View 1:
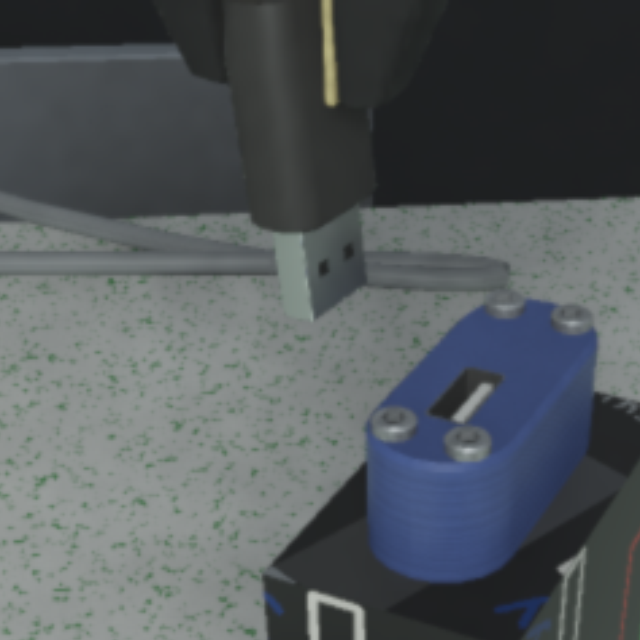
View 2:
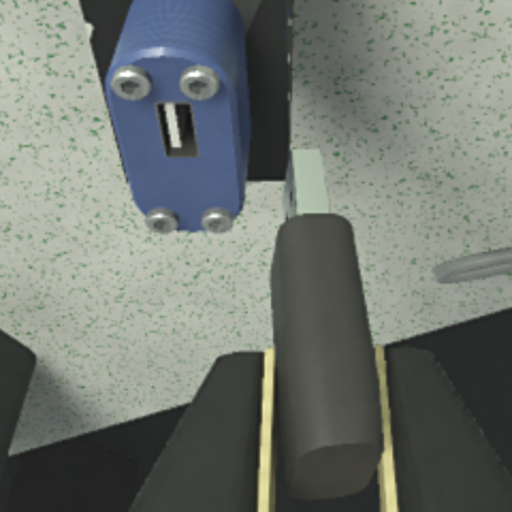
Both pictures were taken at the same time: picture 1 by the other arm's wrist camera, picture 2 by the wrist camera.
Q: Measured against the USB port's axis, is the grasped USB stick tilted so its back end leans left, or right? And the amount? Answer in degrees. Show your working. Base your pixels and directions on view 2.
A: Tip at (301, 174)
30 mm back along its center line: (326, 396)
If it were straight, that would be at (299, 398)
The difference has a component of 26.5 px right
At about 8.98 px/mm, that's 26.5 / 8.98 = 3.0 mm
Its back end leans asin(3.0 / 30) = 6° that way, so its tip points left
=> right, 6°

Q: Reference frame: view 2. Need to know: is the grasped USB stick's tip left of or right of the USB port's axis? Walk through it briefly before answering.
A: Tip at (301, 174), USB port at (178, 130)
Gap along the axis ≈ 8.6 mm
Pushed straight in, it lands at (301, 129)
Its miss has a component of 122.6 px right
Scale that way ≈ 6.45 px/mm
Offset = 122.6 / 6.45 = 19.0 mm
=> right

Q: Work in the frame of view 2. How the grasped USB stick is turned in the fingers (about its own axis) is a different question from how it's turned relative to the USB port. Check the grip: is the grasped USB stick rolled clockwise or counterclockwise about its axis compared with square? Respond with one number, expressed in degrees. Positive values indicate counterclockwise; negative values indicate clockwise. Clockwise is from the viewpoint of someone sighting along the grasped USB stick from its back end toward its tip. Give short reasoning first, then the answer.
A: Across its tip, its midline runs from (285, 174) to (316, 174)
Square in the fingers, that would run from (285, 176) to (316, 173)
So it's rolled about 9° clockwise
=> -9

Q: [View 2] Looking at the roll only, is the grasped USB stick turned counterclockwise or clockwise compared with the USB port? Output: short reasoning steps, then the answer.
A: Across its tip, its midline runs from (285, 174) to (316, 174)
Matched to the USB port, that would run from (285, 176) to (316, 173)
So it's rolled about 7° clockwise
=> clockwise

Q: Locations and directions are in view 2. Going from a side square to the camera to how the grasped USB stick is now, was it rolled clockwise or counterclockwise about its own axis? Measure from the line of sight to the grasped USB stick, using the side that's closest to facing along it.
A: clockwise
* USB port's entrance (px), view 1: (466, 394)
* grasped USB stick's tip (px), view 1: (326, 300)
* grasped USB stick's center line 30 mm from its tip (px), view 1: (294, 52)
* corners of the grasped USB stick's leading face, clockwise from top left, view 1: (283, 316), (339, 278), (368, 284), (313, 323)
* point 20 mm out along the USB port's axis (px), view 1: (470, 244)
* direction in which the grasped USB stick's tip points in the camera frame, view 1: [0.07, 0.79, 0.61]
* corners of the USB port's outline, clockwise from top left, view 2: (156, 102), (190, 102), (198, 156), (166, 156)
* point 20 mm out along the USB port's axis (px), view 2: (155, 247)
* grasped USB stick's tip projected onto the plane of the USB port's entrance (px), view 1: (329, 360)
